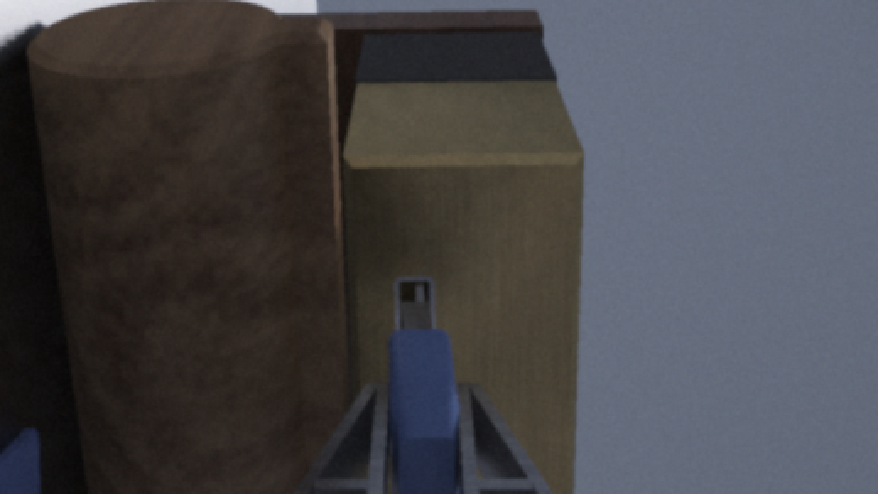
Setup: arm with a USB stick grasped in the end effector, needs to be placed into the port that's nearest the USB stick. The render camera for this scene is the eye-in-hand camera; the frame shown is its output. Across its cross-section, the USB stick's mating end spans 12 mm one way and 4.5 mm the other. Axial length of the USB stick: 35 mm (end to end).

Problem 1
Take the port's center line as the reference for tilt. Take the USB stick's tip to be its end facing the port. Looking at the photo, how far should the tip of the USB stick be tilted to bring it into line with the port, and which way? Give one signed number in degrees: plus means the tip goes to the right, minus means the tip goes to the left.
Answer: 3°

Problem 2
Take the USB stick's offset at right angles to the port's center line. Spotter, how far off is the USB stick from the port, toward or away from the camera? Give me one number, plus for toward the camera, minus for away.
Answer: +3 mm
